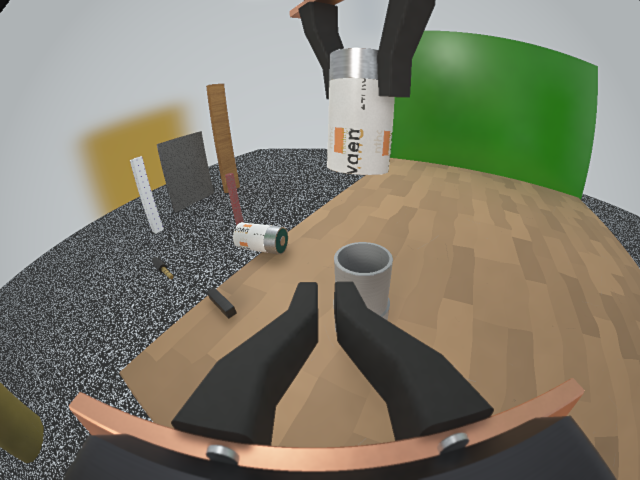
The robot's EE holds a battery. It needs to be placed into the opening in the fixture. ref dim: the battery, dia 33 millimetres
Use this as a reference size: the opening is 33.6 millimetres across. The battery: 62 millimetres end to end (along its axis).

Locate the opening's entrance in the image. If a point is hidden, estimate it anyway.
[363, 257]
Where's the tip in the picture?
[357, 168]
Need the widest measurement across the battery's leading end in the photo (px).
61
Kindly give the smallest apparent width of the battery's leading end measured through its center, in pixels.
12
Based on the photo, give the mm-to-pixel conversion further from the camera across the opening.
0.9
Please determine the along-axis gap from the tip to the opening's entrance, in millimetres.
58.1
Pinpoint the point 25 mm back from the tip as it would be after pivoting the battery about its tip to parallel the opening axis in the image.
[356, 122]
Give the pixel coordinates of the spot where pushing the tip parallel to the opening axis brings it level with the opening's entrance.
[358, 258]
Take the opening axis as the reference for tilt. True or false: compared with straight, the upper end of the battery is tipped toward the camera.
False
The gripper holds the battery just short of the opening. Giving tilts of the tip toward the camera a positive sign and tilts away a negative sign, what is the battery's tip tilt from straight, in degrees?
+3°
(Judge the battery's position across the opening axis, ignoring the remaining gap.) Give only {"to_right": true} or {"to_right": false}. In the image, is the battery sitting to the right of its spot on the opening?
{"to_right": false}
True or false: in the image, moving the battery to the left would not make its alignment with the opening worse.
False
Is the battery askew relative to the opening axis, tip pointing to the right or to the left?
left
